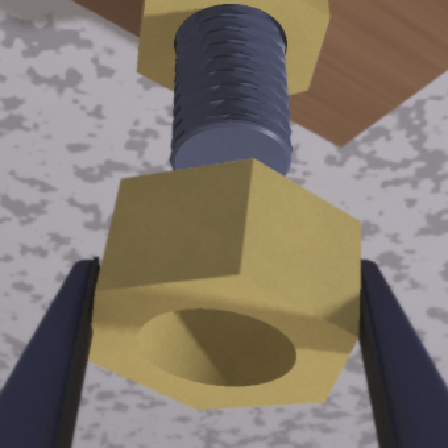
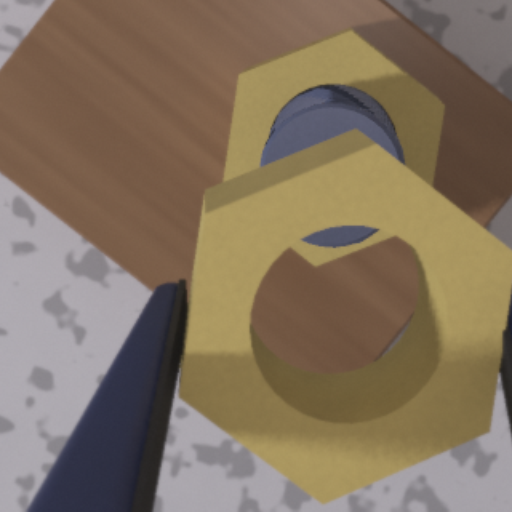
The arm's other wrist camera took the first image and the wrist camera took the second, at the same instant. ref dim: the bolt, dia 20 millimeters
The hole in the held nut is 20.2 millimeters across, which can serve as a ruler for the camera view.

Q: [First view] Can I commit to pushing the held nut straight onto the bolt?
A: No. Tilt the held nut's back end 6° to the right, pivoting on its leading end. Move the held nut 9.7 mm away from the viewer. Then guide it straight on.

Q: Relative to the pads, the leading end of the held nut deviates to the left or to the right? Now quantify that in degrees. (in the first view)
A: 6° right
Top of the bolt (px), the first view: [231, 164]
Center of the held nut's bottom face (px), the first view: [231, 236]
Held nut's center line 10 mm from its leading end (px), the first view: [222, 300]
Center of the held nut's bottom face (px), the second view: [332, 286]
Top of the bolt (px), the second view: [331, 176]
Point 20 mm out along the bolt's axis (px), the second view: [330, 202]
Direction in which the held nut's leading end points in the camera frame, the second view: [-0.11, -0.03, 0.99]
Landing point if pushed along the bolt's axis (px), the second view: [333, 248]
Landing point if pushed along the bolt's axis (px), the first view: [230, 124]

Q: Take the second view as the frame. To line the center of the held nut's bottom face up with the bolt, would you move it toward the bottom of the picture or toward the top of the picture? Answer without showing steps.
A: Up

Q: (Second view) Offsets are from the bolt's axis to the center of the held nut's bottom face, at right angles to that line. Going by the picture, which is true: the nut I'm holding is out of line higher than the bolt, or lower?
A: lower

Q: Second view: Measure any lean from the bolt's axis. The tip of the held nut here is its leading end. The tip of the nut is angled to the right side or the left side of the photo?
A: It is angled to the left side.

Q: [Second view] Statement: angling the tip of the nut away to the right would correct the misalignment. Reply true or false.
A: true
